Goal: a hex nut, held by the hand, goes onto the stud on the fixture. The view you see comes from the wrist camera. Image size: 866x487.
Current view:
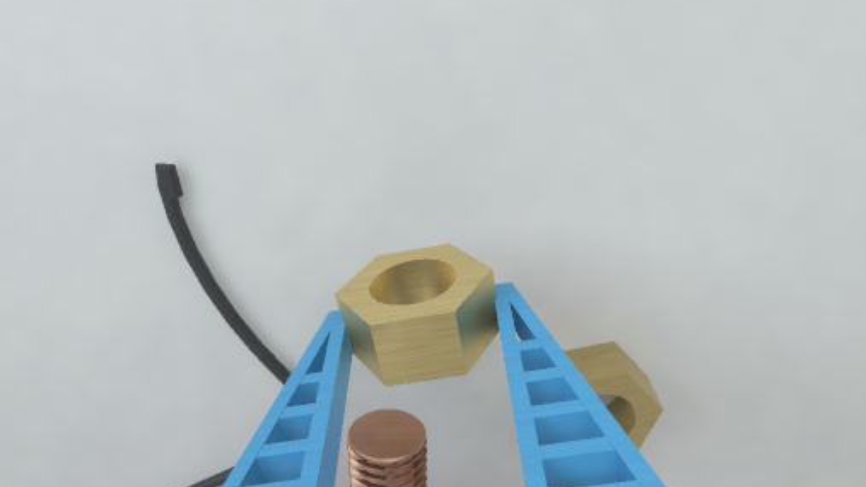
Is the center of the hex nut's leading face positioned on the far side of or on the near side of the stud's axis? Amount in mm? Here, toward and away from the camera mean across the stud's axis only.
Far side, 10.8 mm
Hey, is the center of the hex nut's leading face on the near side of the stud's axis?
No
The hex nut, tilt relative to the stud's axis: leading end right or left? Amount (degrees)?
Right, 11°
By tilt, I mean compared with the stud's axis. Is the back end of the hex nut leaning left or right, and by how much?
Left, 11°
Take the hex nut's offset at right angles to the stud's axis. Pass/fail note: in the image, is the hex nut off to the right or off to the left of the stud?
Off to the right
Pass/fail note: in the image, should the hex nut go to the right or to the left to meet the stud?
To the left
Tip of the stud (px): (386, 432)
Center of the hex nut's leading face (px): (426, 341)
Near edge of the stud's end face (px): (386, 458)
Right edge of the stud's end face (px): (423, 432)
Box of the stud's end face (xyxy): [349, 409, 423, 458]
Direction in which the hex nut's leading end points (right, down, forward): [0.18, 0.84, 0.52]
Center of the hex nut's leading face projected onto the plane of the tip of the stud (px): (425, 403)
